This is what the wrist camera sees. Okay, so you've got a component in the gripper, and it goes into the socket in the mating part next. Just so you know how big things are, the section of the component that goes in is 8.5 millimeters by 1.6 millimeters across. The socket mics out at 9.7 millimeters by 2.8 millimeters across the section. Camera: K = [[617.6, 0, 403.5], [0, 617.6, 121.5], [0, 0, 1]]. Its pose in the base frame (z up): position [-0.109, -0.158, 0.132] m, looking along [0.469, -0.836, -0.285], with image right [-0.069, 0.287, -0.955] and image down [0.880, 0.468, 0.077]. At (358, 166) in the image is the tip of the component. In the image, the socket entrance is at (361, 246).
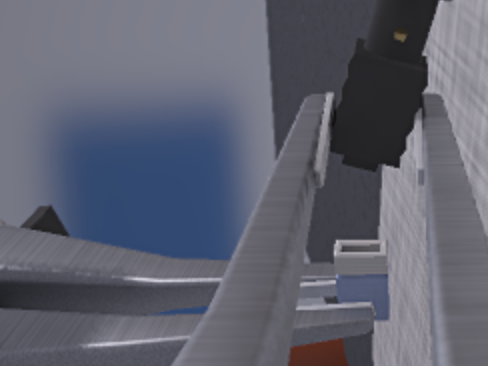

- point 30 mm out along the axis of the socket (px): (354, 143)
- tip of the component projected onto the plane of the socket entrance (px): (362, 231)
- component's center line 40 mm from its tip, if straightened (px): (349, 6)
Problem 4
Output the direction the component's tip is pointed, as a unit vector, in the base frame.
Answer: [0.98, -0.05, 0.20]
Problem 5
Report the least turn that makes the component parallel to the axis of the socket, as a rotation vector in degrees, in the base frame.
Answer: [0, 17, 3]
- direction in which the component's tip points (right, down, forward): [-0.28, 0.86, 0.44]
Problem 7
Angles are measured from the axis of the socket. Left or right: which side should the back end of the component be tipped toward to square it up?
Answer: Left
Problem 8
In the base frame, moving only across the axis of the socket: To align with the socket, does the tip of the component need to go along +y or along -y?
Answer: +y
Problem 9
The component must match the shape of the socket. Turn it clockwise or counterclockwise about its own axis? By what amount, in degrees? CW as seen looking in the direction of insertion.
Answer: 0.0°
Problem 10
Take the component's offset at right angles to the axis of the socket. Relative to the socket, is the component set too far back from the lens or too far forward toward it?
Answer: Too far back from the lens, 5.7 mm.
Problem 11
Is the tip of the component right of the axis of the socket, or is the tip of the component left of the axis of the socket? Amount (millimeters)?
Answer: right, 0.6 mm
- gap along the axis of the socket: 20.0 mm
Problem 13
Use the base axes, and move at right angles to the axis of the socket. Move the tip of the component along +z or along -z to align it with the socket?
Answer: +z
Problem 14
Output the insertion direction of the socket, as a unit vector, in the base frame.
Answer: [1.00, 0.00, -0.09]
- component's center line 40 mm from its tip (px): (404, 11)
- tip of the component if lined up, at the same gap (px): (357, 180)
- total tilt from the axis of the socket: 16.9°
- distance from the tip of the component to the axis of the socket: 5.8 mm
